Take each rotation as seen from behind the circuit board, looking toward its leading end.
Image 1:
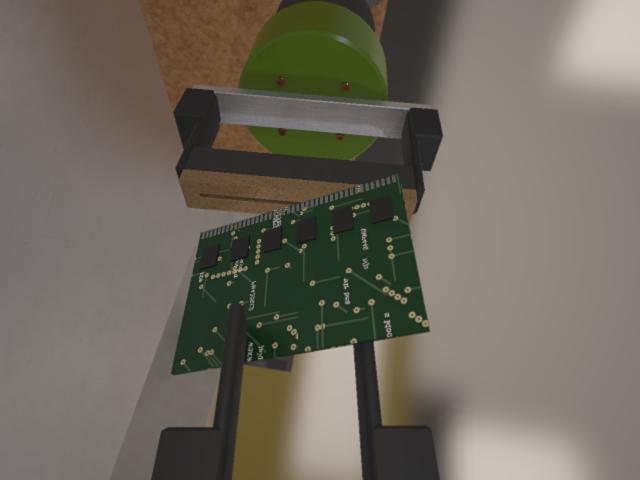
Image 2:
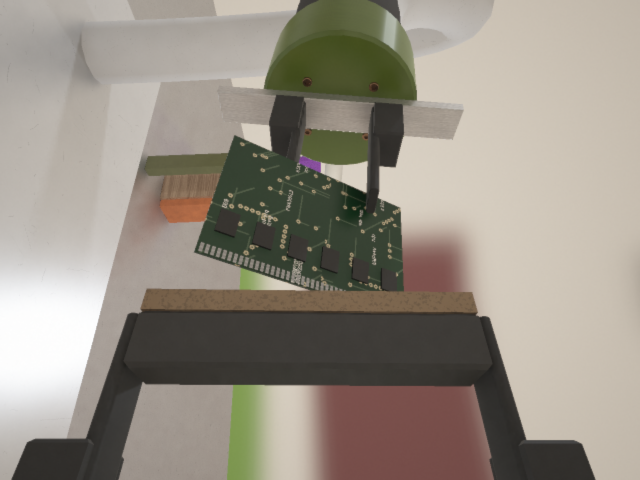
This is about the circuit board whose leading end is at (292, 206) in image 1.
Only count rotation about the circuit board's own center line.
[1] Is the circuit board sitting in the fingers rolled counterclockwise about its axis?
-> Yes
